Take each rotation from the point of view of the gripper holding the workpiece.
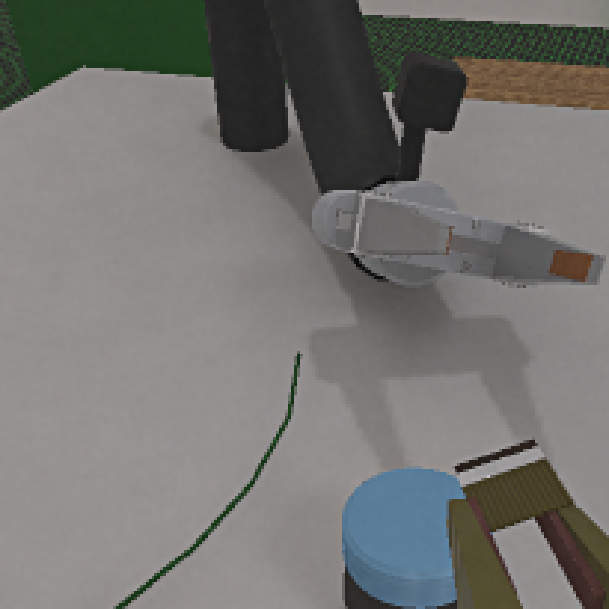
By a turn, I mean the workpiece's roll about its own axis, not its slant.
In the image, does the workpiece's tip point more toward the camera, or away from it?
Away
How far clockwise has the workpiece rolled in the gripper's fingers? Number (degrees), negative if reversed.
-21
